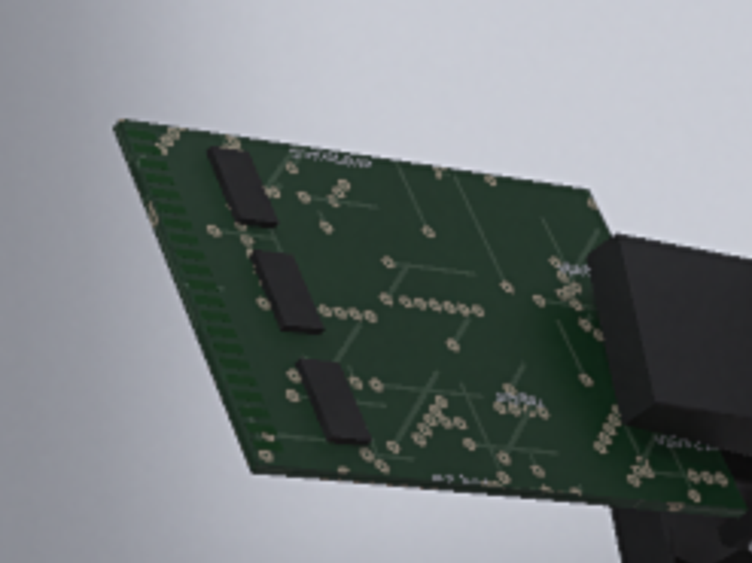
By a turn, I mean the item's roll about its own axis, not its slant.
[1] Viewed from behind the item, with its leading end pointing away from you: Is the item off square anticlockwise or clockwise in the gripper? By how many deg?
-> 9° clockwise
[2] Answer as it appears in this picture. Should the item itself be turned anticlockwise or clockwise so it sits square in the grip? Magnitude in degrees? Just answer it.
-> 9° clockwise
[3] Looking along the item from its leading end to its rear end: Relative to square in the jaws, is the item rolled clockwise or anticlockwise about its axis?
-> Anticlockwise
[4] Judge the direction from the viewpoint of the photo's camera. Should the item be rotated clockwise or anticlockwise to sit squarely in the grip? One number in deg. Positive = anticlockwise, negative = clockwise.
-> -9
